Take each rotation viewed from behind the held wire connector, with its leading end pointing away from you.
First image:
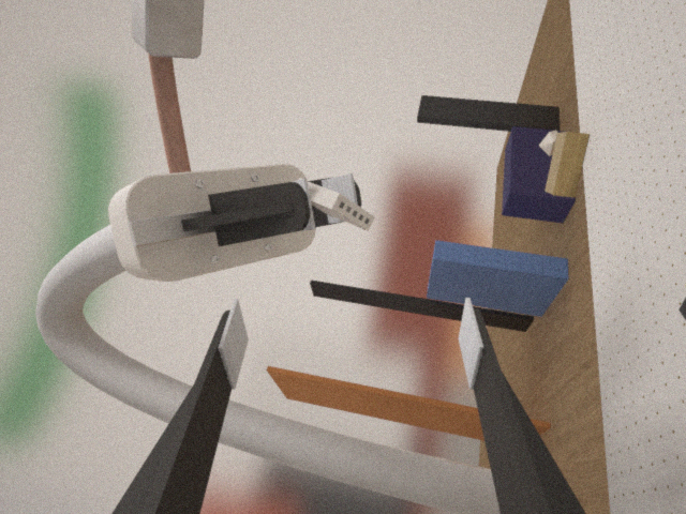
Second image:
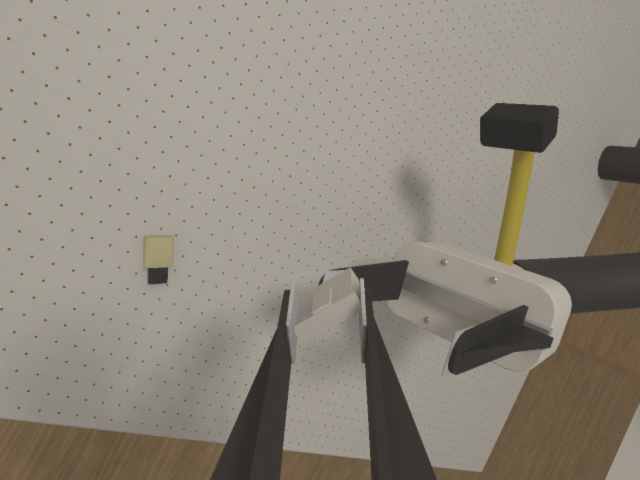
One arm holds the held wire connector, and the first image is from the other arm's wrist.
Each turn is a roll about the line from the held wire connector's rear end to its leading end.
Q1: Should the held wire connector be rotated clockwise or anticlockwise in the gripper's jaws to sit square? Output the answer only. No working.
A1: clockwise
